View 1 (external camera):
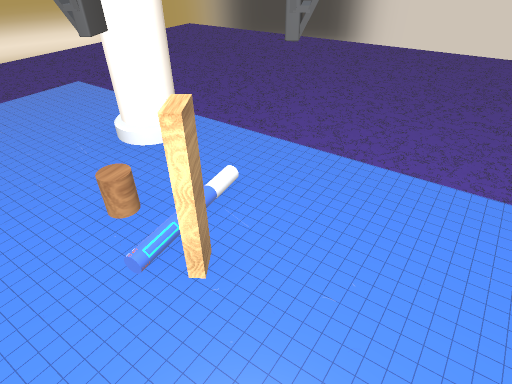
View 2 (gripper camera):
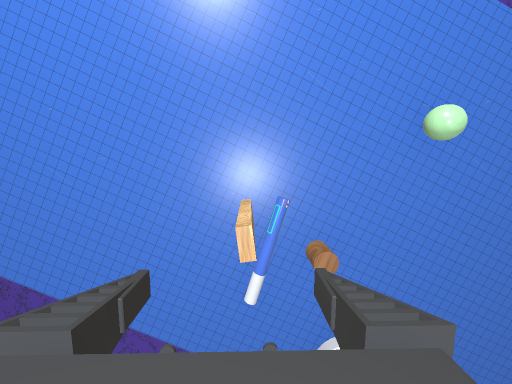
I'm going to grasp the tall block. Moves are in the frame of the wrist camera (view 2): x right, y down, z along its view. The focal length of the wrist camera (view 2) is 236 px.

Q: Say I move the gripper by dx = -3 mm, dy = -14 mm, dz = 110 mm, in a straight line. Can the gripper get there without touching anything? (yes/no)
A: no
